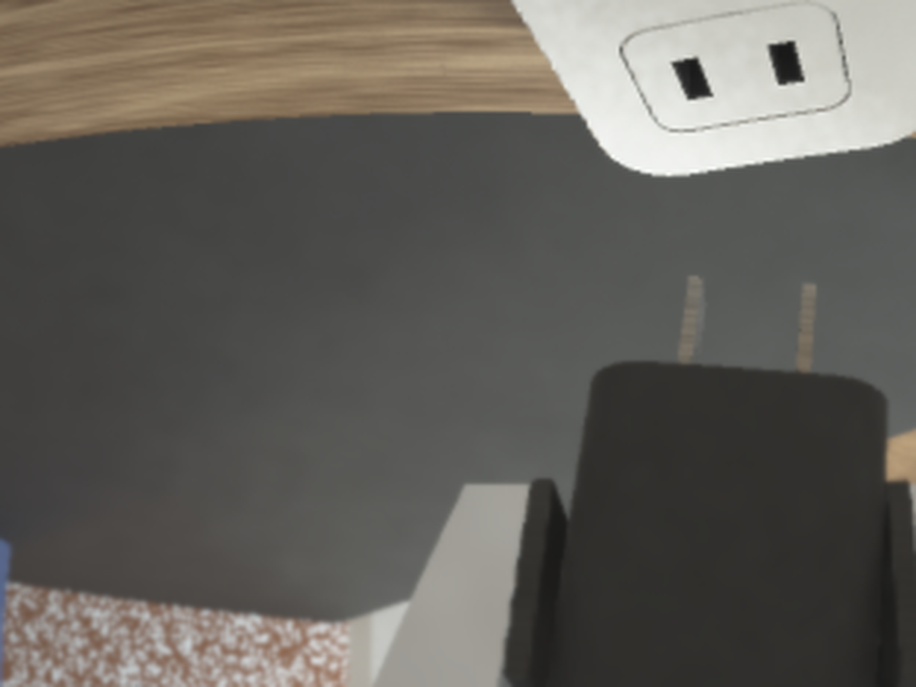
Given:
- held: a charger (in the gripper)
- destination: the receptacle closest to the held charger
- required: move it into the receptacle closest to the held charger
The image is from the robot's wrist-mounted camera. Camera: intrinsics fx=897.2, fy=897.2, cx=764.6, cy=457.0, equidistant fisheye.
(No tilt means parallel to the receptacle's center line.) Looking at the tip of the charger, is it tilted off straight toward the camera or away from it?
Away

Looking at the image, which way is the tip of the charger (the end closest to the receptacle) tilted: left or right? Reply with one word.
right

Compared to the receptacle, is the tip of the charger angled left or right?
Right.

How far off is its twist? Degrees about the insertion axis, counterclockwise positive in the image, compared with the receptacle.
-11.2

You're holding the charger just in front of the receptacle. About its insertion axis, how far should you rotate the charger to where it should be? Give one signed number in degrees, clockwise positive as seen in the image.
-11.2°
